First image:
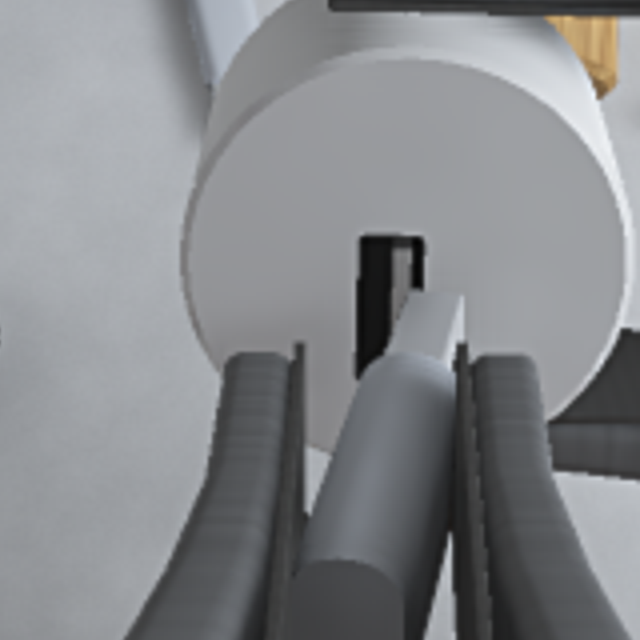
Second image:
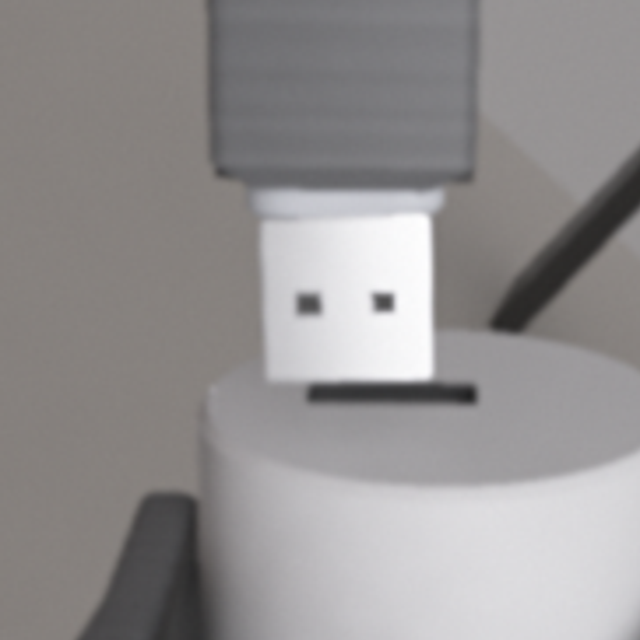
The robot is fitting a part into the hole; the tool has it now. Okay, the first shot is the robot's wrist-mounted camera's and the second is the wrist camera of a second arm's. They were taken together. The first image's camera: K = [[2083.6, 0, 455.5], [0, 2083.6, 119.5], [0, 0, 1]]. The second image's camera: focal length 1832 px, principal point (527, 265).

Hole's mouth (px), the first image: (389, 309)
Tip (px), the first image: (434, 360)
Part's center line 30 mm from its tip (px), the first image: (369, 571)
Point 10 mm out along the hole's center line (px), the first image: (389, 365)
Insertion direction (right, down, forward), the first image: [-0.03, -0.32, 0.95]
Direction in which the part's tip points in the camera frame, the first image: [0.13, -0.35, 0.93]
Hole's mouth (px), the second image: (392, 392)
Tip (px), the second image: (349, 376)
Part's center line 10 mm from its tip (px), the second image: (346, 240)
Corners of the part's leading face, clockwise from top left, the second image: (268, 373), (431, 369), (432, 379), (263, 383)
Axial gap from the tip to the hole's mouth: 3 mm
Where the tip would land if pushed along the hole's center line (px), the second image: (349, 408)
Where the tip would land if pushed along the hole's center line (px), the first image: (434, 346)
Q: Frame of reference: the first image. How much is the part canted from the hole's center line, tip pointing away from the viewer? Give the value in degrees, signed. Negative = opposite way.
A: -2
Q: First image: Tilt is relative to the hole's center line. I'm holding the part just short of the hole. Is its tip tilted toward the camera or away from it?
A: Toward the camera.
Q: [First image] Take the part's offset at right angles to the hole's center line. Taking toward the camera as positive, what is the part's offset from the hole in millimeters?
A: -3 mm
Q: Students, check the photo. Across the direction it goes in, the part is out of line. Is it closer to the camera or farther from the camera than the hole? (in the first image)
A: Farther
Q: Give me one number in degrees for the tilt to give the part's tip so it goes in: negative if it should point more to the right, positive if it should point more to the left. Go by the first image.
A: +9°
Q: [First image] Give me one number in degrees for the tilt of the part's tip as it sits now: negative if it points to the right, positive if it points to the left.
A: -9°
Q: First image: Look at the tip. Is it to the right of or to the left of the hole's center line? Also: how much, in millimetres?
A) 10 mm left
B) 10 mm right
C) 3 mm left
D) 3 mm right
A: D
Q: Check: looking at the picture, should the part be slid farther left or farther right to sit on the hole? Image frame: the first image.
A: Farther left
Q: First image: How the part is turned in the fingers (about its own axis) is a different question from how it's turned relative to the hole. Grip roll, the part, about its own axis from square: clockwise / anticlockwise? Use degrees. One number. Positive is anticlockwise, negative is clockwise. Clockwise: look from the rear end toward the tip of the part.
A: 0
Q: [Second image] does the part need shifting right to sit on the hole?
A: yes
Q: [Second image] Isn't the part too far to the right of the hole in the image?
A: No
